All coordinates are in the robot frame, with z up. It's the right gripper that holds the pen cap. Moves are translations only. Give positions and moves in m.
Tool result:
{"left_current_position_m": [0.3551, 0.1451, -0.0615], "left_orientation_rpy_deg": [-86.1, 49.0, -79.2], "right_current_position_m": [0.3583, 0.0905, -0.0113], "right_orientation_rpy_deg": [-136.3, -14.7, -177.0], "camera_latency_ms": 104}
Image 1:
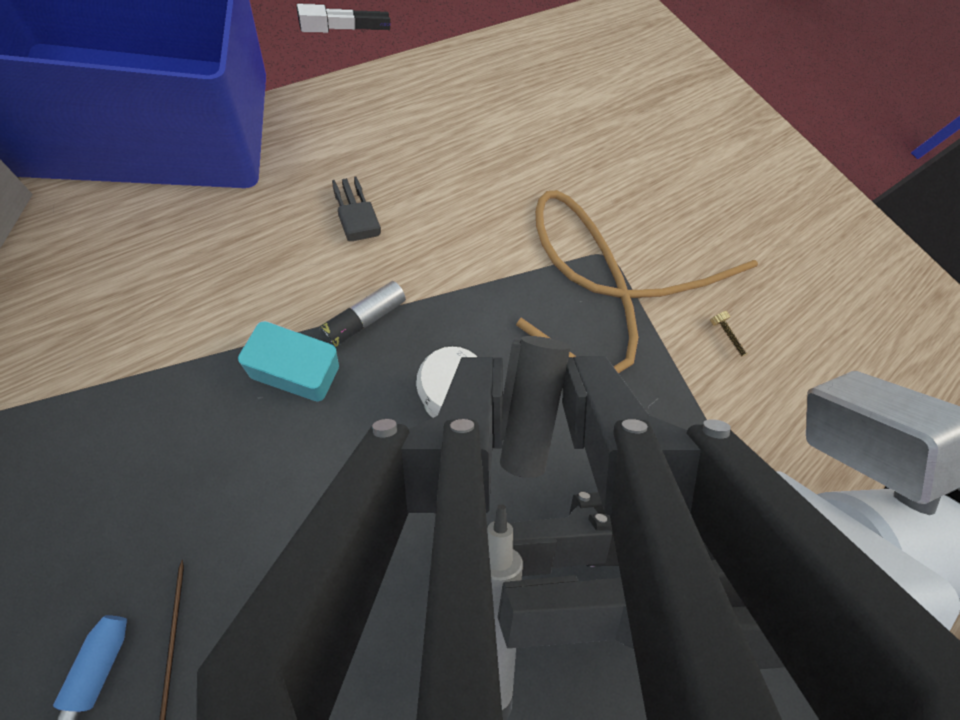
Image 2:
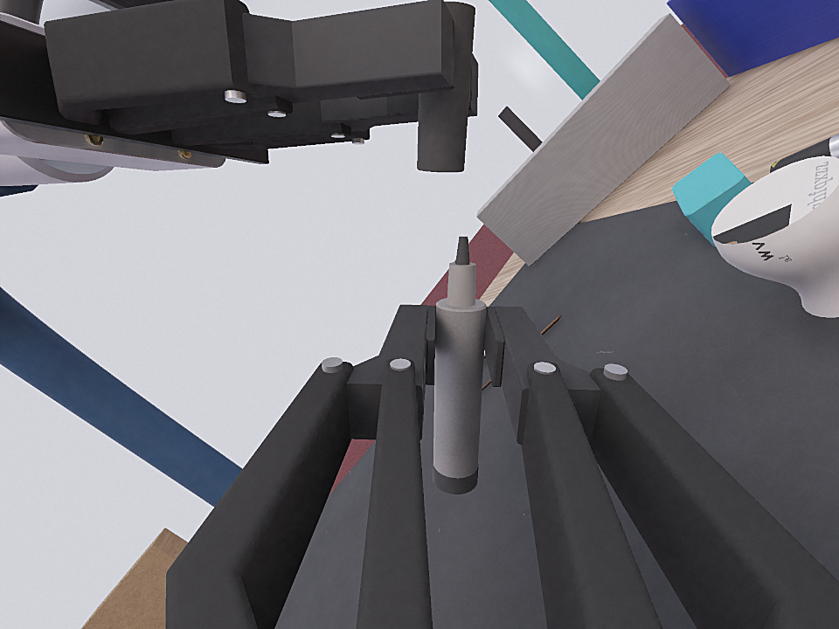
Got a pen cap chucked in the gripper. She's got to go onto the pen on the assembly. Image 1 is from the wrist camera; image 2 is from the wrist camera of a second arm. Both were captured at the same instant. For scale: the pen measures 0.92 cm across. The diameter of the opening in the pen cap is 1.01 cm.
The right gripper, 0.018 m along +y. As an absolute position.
[0.3583, 0.1085, -0.0113]
